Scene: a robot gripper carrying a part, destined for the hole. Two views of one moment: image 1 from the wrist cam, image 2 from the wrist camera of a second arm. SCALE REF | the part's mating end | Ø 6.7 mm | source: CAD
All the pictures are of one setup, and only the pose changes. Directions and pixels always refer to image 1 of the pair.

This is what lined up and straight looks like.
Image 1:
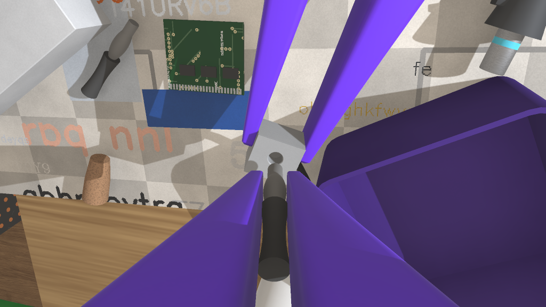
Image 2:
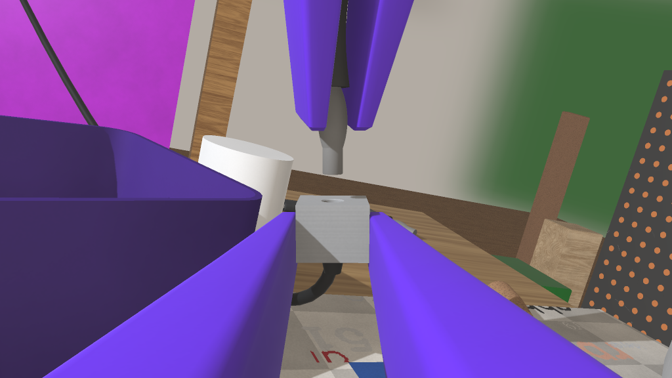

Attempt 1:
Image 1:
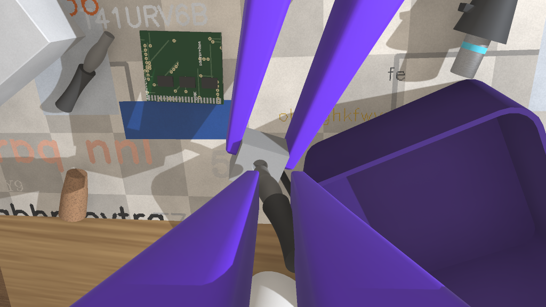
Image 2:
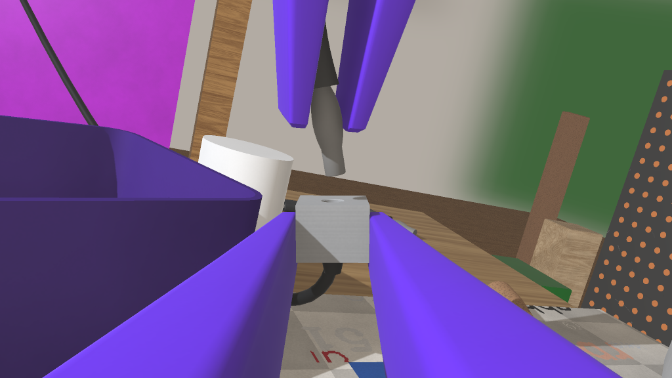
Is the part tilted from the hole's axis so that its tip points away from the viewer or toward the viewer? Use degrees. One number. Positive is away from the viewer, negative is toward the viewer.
2
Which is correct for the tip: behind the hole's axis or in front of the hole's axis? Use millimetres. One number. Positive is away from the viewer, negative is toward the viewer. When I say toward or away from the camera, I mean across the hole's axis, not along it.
-2.8
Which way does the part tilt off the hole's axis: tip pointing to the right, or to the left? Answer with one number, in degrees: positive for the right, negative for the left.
-11
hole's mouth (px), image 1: (259, 166)
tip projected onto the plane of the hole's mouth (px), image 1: (259, 161)

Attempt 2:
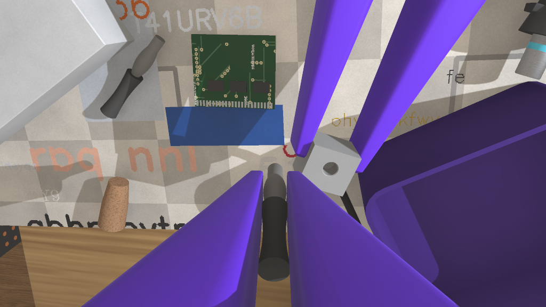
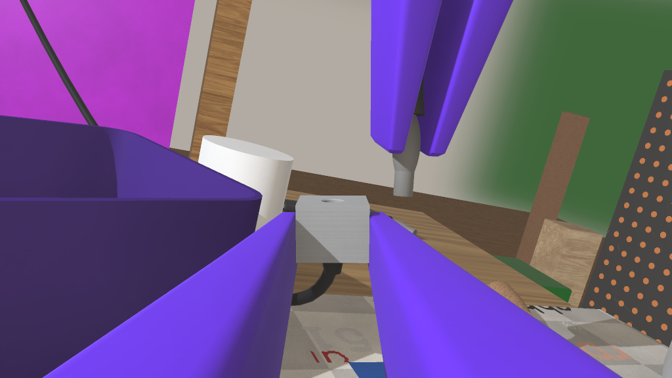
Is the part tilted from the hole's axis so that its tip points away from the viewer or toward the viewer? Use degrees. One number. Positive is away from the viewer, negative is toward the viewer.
-2
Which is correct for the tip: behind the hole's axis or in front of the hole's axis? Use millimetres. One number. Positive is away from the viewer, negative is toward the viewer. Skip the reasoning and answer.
-8.2
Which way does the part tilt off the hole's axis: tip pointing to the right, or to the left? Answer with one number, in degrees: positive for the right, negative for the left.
6
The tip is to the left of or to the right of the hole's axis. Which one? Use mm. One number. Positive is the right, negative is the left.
-23.9
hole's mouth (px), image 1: (330, 169)
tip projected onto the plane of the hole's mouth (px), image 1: (275, 168)

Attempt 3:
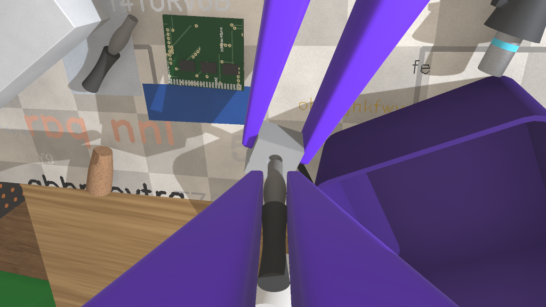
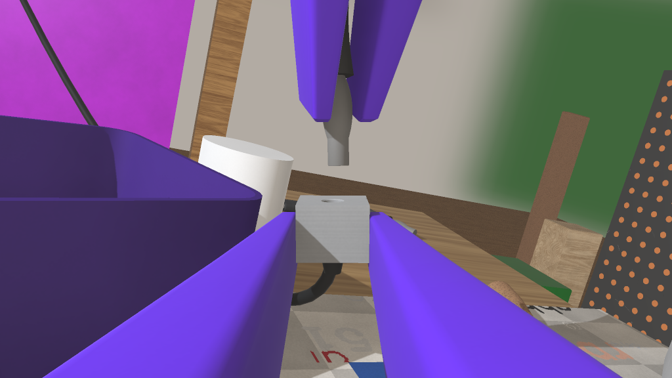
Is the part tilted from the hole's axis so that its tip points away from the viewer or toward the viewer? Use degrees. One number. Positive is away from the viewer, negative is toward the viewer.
-5
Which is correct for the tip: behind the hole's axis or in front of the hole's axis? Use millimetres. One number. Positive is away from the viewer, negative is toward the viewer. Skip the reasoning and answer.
-6.5
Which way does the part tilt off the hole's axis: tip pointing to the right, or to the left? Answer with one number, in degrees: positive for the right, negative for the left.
0
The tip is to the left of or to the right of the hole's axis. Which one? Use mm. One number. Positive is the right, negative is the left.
0.3
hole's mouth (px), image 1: (274, 161)
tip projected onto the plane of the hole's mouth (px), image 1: (275, 149)

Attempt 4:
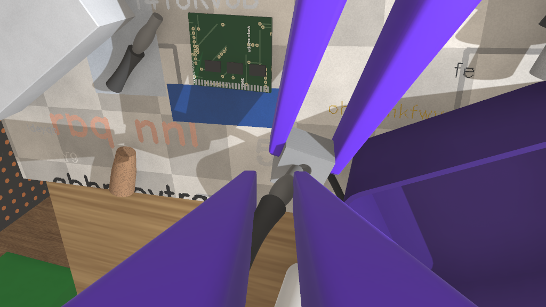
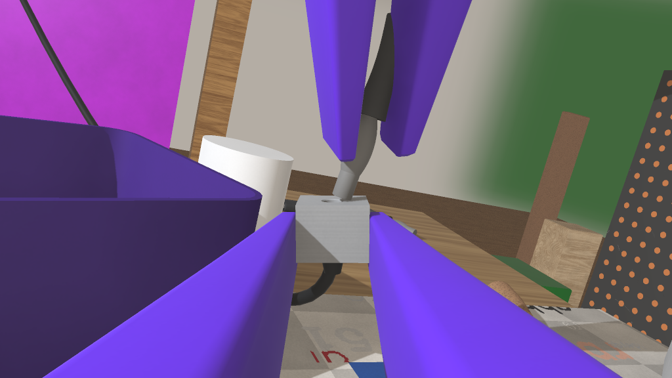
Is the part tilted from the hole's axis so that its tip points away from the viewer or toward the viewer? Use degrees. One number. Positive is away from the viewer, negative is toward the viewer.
5
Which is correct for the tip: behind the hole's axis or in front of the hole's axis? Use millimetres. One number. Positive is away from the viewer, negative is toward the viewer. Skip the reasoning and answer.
-0.7
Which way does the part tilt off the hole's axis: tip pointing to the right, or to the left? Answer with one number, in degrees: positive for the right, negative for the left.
18
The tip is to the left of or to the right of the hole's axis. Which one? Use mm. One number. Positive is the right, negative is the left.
-2.9
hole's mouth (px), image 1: (303, 170)
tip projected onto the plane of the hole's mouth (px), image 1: (296, 169)
